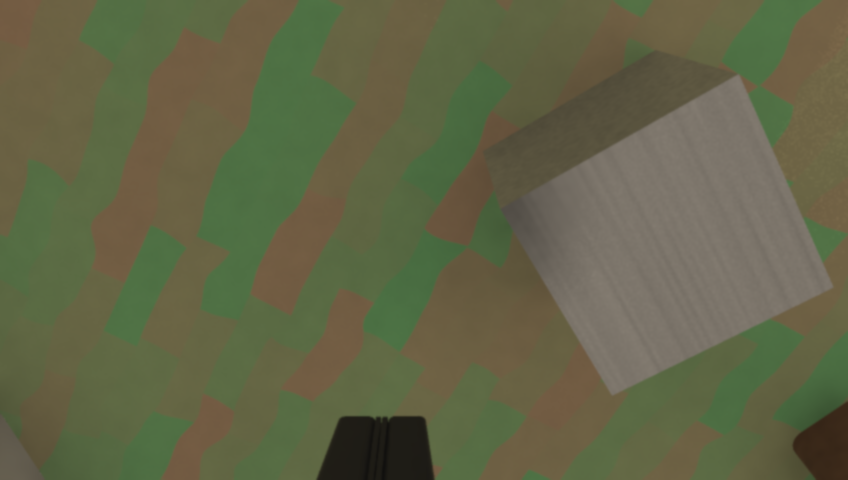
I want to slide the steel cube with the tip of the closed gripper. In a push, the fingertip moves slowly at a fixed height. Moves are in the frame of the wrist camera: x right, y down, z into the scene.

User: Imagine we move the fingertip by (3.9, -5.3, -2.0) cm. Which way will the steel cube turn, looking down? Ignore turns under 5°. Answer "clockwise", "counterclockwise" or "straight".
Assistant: clockwise
